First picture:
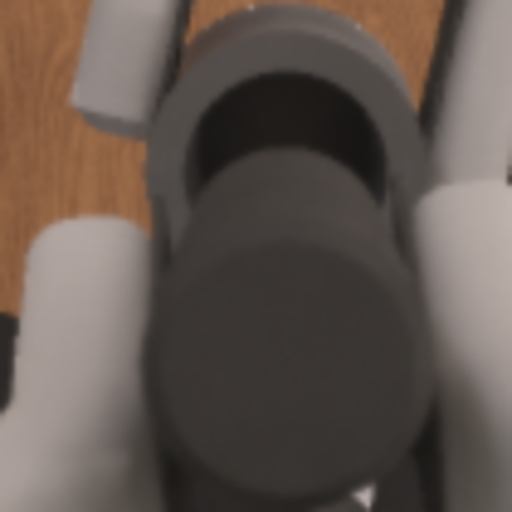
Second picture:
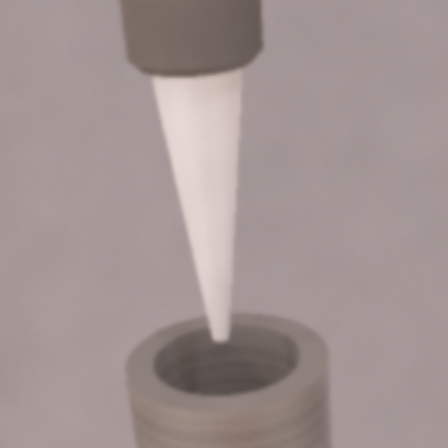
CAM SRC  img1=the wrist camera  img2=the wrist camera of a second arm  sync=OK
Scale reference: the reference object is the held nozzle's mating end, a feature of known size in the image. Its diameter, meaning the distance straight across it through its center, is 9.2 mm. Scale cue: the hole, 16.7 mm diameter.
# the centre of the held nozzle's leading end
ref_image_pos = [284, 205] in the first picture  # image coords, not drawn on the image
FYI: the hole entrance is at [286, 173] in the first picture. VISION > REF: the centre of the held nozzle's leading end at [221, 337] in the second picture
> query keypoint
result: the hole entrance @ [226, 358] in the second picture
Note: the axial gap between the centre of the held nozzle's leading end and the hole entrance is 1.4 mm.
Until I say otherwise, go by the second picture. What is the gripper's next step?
It's lined up and straight, so guide it straight in.
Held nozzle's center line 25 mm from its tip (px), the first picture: [285, 238]
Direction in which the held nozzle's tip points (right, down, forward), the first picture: [-0.01, -0.06, 1.00]
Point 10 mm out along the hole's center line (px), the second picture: [219, 276]
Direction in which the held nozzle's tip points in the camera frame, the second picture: [0.07, 0.82, 0.56]
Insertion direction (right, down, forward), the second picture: [0.07, 0.82, 0.56]
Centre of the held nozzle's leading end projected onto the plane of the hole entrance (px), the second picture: [222, 348]
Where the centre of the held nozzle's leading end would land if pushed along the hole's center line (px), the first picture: [284, 204]
